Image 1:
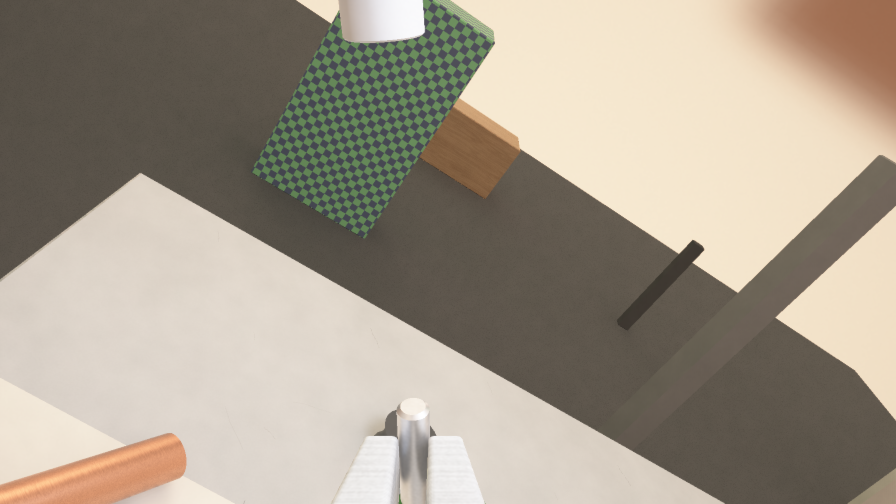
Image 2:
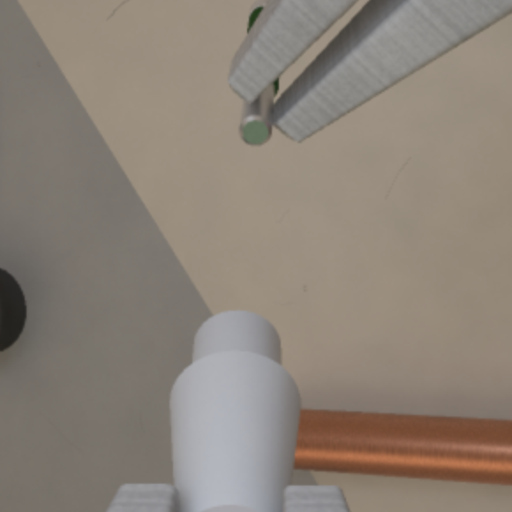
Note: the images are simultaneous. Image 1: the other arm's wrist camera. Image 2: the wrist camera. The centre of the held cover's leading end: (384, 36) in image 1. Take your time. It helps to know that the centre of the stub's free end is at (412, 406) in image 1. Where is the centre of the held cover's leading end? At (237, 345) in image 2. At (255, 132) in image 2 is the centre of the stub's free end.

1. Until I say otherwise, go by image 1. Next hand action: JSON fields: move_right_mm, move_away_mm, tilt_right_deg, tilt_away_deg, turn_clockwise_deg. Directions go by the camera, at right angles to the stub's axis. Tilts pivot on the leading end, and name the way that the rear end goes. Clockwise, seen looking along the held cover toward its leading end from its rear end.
{"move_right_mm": 2.6, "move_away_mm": -3.8, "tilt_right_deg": 3, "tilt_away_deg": -1, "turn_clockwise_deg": 0}
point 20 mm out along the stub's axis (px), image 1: (410, 321)
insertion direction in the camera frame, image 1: [0.00, 0.89, 0.46]
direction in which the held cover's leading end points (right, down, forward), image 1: [0.05, 0.89, 0.45]
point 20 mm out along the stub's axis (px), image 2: (251, 173)
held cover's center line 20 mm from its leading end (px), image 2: (234, 436)
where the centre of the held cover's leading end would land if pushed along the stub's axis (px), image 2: (254, 153)
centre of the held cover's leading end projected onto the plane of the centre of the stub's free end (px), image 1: (399, 394)
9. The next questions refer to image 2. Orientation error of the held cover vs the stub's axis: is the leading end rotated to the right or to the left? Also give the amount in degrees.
2° left
